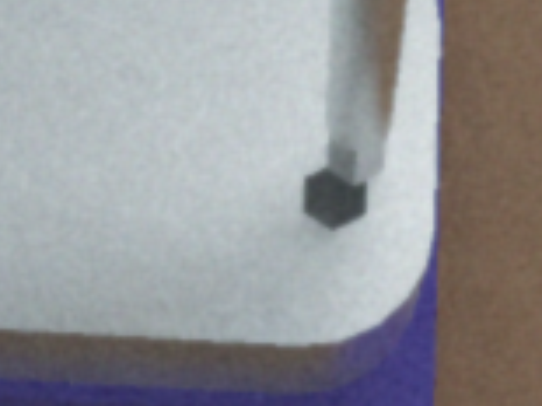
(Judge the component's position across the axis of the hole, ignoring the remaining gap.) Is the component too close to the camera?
No.
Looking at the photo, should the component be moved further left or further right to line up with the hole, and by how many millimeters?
Further left, 1.4 mm
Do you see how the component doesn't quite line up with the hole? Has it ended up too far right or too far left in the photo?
It's ended up too far right.
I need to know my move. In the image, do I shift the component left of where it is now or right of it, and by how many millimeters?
Left of it, 1.4 mm
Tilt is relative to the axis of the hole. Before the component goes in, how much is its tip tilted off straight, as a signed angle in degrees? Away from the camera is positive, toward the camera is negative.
+2°
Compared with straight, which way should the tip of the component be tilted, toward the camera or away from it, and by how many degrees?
Toward the camera, 2°
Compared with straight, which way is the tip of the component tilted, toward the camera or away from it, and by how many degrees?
Away from the camera, 2°
